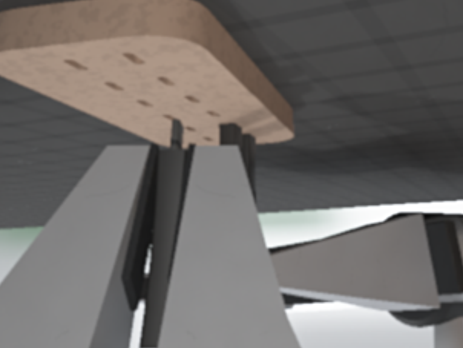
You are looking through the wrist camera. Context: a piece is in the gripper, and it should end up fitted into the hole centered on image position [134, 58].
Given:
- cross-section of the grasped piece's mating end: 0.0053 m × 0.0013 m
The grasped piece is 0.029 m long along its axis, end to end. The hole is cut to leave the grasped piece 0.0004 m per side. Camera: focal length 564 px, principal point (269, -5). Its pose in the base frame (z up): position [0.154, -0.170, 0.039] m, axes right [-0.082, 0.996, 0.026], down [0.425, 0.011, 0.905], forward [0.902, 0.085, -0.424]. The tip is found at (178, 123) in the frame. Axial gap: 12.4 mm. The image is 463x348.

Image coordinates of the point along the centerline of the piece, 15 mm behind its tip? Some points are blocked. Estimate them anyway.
(169, 228)

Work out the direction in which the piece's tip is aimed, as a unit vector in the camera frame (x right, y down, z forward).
[0.00, -0.88, 0.48]

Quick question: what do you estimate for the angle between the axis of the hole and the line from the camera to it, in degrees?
71

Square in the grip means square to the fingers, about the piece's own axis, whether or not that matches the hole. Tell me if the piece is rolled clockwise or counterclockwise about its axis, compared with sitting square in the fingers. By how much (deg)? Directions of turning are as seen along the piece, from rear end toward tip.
0°

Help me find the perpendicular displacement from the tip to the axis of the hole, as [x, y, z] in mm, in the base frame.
[5.6, -8.4, 0.0]

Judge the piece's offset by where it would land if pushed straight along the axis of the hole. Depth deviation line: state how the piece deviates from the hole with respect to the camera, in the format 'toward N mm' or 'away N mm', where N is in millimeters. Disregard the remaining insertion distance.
toward 7 mm

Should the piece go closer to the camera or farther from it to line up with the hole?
Farther

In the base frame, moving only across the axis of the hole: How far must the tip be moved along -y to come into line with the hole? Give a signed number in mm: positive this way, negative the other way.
8

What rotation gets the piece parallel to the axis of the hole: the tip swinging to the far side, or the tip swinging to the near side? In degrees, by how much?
3° to the near side

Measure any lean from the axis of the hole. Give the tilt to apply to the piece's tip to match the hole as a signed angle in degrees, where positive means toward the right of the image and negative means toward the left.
-2°

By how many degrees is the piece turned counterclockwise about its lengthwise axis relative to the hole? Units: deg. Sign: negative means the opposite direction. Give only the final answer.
-13
